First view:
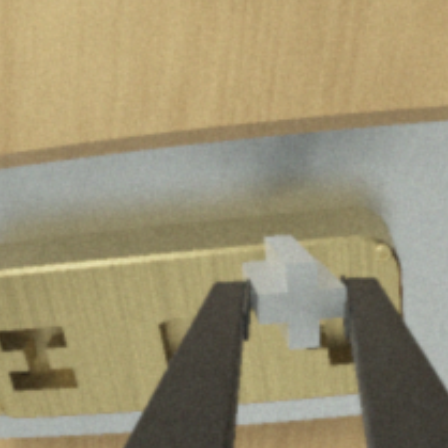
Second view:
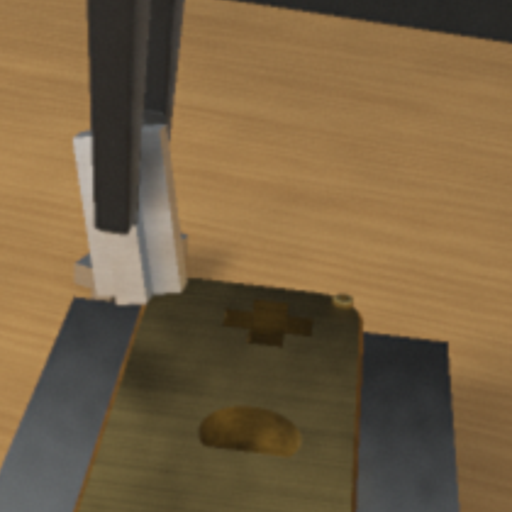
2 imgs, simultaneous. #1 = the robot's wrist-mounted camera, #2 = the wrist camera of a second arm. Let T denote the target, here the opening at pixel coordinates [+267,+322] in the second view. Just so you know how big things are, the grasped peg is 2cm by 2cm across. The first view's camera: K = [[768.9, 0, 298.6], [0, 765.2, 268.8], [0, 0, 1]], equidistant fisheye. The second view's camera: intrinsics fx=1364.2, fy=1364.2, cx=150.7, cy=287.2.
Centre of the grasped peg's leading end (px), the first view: [279, 272]
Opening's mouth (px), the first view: [340, 334]
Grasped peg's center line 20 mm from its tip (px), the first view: [290, 288]
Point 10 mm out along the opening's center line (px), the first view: [342, 351]
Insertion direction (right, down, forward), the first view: [-0.02, -0.42, 0.91]
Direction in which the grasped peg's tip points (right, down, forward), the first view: [-0.16, -0.20, 0.97]
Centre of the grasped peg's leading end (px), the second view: [142, 289]
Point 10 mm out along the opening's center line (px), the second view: [271, 286]
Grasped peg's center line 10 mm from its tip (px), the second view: [136, 248]
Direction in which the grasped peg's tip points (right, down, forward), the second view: [0.13, 0.95, 0.30]
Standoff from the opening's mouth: 0.014 m
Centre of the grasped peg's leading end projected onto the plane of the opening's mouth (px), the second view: [139, 340]
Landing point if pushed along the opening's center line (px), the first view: [279, 252]
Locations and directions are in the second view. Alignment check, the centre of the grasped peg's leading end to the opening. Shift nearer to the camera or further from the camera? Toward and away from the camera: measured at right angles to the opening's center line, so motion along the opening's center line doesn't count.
Further
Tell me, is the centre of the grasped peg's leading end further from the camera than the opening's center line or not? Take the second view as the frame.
No
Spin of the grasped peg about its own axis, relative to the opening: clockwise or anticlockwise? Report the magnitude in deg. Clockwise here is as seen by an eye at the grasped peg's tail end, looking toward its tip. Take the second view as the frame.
4° clockwise
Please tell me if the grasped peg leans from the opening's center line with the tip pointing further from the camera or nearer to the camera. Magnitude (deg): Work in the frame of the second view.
11° nearer
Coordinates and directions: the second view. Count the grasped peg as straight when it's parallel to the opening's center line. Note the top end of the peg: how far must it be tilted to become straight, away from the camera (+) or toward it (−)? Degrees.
-11°
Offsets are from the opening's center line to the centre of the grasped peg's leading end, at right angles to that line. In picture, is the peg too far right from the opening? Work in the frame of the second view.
No
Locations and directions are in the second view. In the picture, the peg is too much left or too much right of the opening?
Too much left
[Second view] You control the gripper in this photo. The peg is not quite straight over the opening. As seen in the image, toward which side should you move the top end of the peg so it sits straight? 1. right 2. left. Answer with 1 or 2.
1
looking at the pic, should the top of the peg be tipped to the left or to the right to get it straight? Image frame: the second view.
right
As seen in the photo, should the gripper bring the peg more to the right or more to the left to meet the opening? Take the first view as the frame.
It should bring it more to the right.
